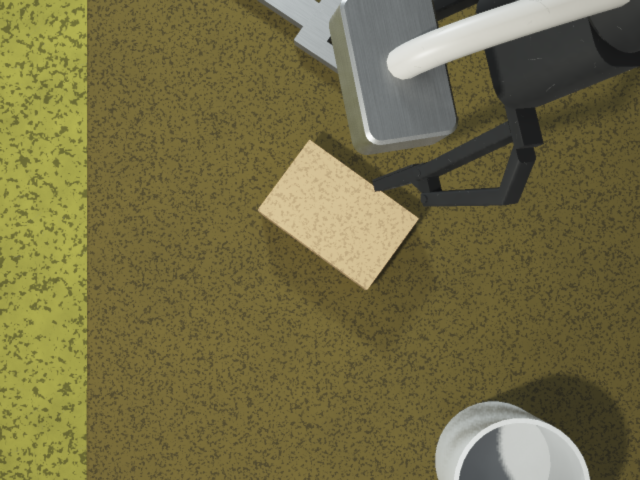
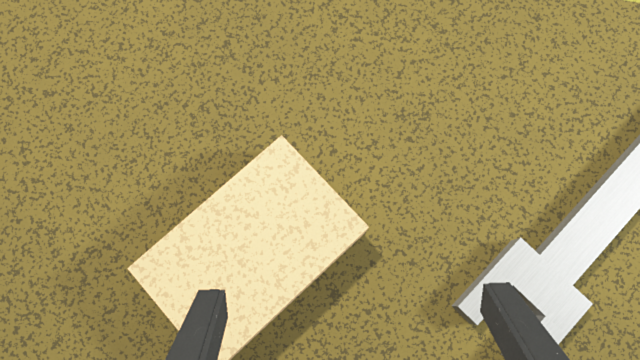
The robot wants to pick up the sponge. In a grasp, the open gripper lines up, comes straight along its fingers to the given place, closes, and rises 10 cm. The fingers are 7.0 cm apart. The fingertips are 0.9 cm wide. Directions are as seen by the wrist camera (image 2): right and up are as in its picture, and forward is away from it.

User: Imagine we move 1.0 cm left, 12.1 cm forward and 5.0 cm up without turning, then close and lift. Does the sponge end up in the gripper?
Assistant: No.
